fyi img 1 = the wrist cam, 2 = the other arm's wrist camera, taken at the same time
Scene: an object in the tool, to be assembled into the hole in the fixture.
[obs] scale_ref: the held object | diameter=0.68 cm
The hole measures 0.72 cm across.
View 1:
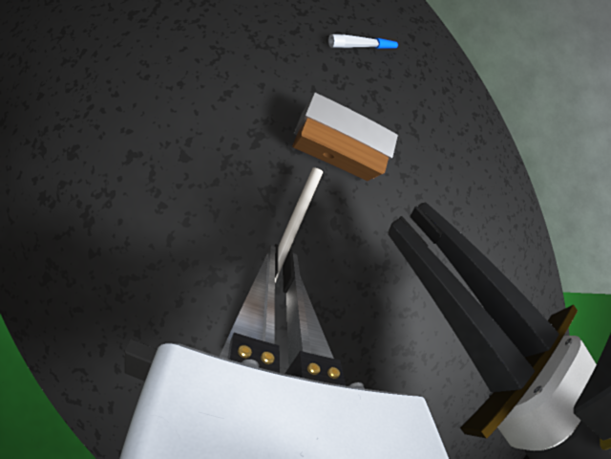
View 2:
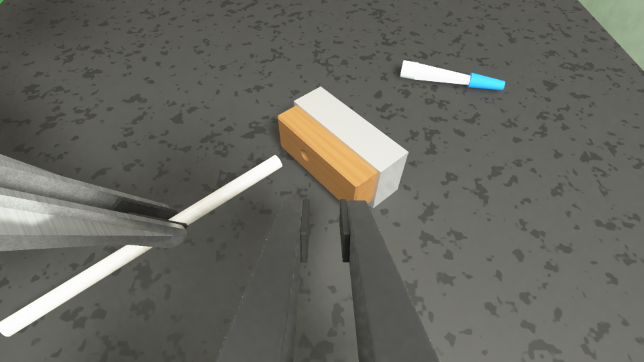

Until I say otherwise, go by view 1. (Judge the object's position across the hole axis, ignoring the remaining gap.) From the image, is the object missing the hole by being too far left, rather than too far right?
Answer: Yes

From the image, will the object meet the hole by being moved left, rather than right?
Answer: No

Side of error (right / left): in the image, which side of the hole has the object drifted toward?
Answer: Left

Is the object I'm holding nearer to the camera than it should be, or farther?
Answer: It's nearer than it should be.

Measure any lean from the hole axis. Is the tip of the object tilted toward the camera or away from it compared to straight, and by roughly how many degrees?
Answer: Toward the camera, 4.0°

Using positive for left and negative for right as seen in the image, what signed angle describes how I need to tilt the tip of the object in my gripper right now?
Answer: 4.5°

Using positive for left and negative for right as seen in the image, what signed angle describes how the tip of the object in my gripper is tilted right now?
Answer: -4.5°
